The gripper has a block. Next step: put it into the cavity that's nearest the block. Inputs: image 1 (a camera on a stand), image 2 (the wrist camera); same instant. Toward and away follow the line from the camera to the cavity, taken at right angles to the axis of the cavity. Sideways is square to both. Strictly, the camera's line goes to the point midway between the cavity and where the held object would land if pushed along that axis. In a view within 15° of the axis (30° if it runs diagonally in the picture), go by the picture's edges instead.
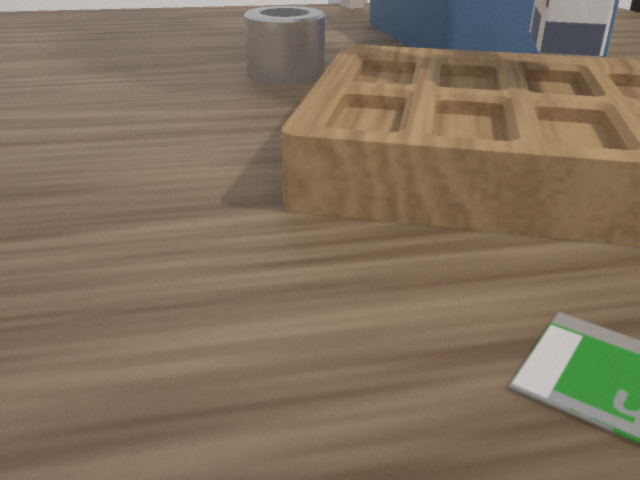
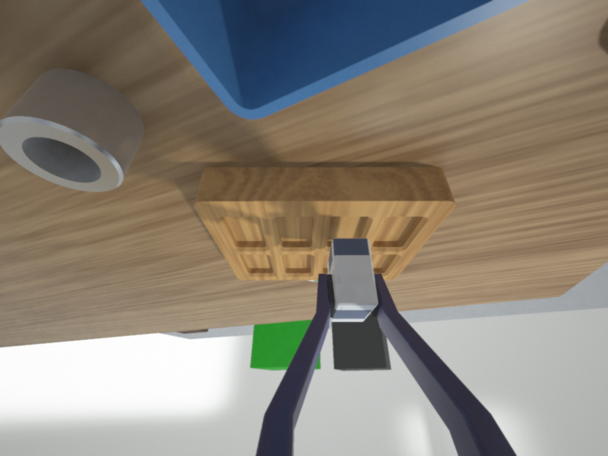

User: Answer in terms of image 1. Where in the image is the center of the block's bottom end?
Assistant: [562, 44]

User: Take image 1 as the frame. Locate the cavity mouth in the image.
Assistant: [558, 77]

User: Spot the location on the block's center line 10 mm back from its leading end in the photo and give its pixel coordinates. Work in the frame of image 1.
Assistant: [569, 11]

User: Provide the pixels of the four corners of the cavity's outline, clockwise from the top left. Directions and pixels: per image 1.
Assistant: [522, 62], [581, 65], [600, 94], [532, 90]

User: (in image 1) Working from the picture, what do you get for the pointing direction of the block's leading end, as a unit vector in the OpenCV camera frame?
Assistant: [-0.01, 0.87, 0.49]

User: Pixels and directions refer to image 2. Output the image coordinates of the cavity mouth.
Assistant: [345, 235]

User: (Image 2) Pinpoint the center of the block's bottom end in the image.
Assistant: [346, 252]

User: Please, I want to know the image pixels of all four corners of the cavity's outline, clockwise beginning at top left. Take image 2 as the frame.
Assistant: [331, 218], [369, 218], [357, 249], [326, 250]

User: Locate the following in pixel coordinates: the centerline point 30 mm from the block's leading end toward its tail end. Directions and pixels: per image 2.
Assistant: [351, 308]

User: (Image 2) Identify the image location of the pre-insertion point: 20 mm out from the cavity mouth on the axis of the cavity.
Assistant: [348, 269]

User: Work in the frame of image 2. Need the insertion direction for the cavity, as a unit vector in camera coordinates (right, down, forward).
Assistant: [0.00, -0.86, 0.52]

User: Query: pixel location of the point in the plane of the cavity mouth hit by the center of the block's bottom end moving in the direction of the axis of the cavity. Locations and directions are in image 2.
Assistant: [344, 235]

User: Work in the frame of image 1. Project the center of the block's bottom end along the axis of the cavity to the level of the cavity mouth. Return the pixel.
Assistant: [556, 77]

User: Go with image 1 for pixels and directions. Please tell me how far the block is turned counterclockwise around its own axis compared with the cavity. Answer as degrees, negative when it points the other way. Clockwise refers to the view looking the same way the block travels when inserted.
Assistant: 0
